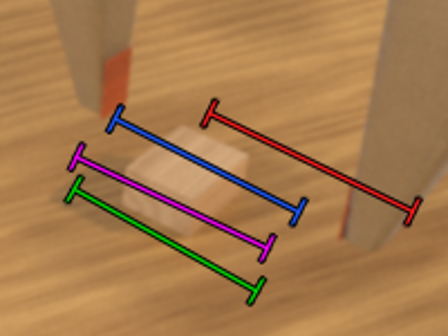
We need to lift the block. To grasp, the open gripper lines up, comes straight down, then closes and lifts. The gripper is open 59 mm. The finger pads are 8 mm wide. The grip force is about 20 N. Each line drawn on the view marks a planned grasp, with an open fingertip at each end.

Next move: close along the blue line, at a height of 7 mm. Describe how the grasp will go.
It's held firmly, and lifts cleanly.
